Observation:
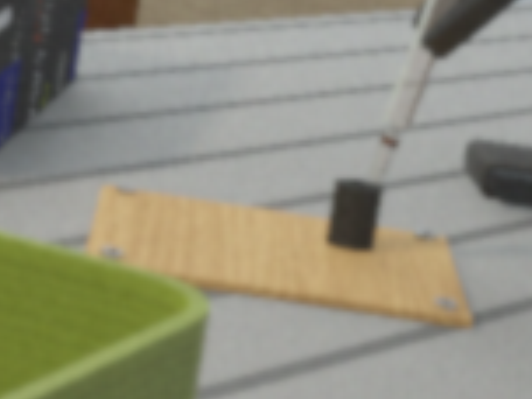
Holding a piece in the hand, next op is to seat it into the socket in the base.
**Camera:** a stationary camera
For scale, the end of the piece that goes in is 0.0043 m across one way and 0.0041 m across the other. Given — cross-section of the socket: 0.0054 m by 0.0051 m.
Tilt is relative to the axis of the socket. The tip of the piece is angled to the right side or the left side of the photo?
It is angled to the left side.

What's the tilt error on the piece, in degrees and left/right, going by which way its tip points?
11.6° left

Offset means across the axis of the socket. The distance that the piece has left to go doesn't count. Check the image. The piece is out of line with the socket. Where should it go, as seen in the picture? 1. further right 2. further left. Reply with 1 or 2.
2

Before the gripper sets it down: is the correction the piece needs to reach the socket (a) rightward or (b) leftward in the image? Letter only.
b

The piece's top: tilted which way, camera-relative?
Away from the camera.

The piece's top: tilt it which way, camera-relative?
Toward the camera.

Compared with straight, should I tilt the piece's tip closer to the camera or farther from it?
Farther from the camera.
